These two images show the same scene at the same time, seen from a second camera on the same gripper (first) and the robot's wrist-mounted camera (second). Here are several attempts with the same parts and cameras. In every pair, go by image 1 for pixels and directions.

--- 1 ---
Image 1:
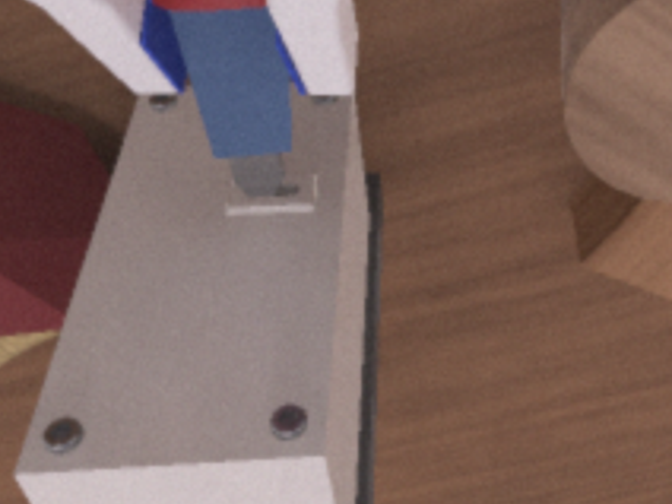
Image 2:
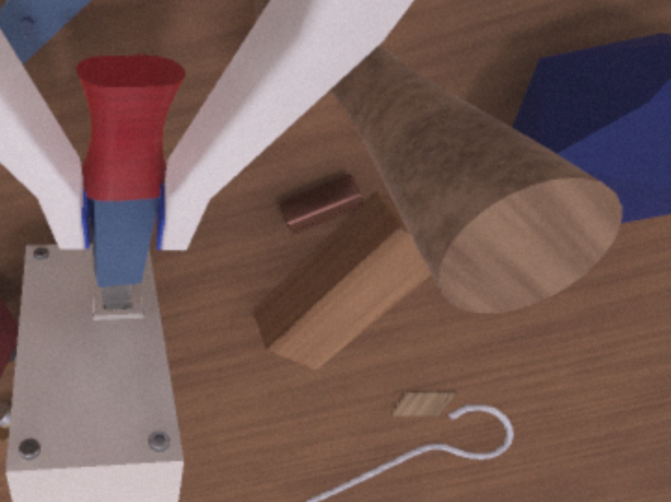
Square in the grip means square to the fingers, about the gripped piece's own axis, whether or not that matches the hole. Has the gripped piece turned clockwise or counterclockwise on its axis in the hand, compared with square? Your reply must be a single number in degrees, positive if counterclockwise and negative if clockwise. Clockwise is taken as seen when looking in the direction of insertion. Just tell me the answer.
11
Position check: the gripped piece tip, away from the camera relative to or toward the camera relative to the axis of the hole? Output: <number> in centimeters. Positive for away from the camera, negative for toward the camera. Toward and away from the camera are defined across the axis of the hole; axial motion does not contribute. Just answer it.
-0.35
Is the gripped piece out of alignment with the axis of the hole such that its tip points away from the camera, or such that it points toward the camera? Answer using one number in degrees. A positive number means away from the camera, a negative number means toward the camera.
3
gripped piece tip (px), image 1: (262, 194)

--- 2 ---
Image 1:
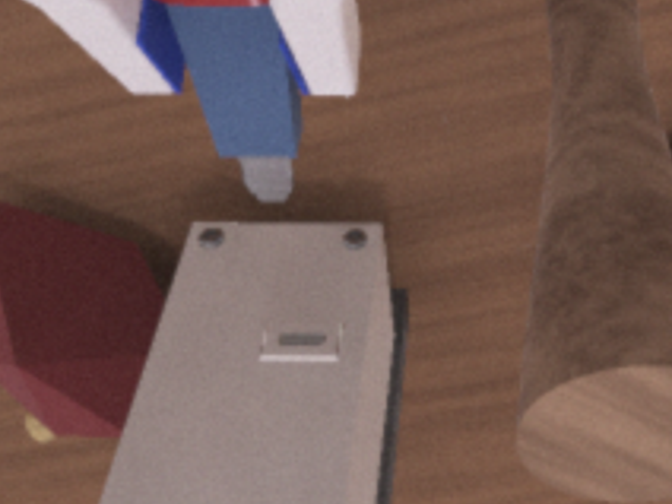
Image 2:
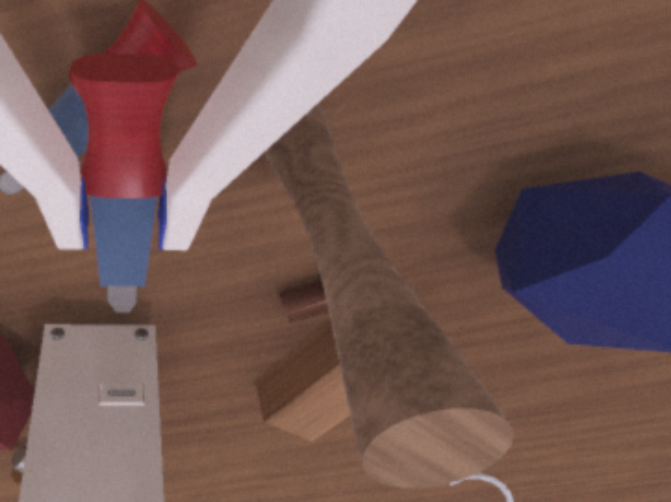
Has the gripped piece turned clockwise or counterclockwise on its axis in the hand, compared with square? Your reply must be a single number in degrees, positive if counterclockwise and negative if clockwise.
0
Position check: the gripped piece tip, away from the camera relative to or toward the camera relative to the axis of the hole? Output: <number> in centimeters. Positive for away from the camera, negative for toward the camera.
0.00
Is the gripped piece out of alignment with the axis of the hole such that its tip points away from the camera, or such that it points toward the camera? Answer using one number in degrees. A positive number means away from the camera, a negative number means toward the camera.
0
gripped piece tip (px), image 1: (273, 198)
